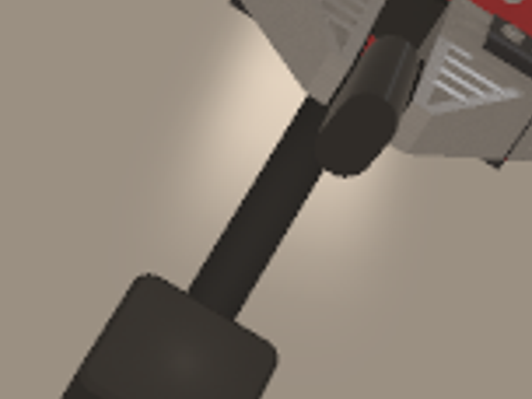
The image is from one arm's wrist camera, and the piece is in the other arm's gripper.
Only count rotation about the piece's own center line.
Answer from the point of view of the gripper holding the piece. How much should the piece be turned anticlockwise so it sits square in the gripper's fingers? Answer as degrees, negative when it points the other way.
-6
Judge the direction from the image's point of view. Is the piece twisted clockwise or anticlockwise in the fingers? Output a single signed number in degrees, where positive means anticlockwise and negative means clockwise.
-6
